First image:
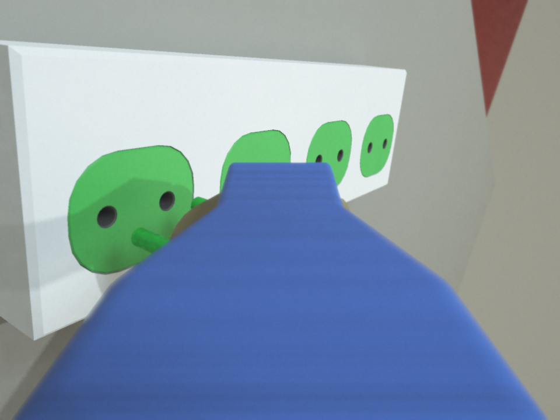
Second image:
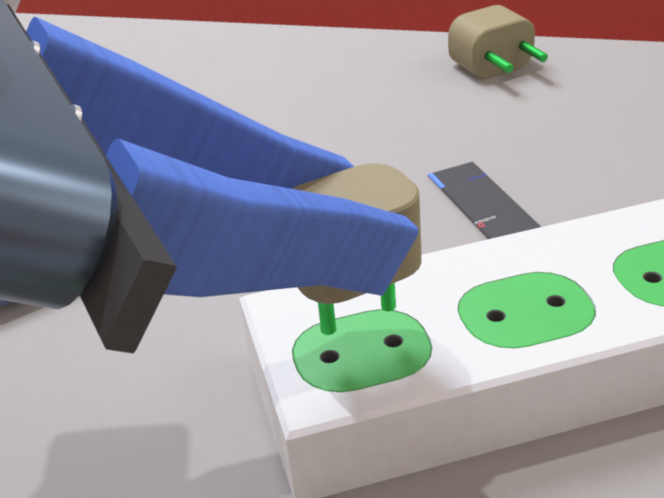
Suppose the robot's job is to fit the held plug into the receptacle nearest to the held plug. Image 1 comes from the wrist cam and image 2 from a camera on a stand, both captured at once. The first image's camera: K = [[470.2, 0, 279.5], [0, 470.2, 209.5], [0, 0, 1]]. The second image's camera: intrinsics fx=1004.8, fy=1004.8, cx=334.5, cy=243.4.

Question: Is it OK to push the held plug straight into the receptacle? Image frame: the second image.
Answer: No. Turn the held plug 11 degrees clockwise, as seen from its tail end. Then push it straight in.
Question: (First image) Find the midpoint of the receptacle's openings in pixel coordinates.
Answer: (139, 208)
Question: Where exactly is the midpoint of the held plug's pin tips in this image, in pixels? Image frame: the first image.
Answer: (168, 219)
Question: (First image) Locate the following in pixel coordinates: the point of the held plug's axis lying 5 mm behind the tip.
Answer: (182, 224)
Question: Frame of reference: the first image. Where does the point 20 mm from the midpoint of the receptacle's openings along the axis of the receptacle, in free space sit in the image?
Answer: (195, 230)
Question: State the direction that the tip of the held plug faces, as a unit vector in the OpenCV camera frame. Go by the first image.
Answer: [-0.82, -0.26, 0.52]
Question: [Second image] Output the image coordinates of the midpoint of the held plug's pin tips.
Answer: (359, 319)
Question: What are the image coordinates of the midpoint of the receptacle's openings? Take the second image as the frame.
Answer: (361, 348)
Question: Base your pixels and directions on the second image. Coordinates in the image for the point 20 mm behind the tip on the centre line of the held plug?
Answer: (354, 261)
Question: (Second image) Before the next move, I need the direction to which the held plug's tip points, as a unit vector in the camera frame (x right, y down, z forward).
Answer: [0.08, 0.81, 0.58]
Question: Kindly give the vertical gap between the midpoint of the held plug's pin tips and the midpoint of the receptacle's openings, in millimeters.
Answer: 10.7 mm
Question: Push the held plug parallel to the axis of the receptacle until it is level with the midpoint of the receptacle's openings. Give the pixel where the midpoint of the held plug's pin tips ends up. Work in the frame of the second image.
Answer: (361, 348)
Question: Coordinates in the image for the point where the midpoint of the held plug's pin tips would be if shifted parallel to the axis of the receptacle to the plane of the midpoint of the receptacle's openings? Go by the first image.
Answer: (139, 208)
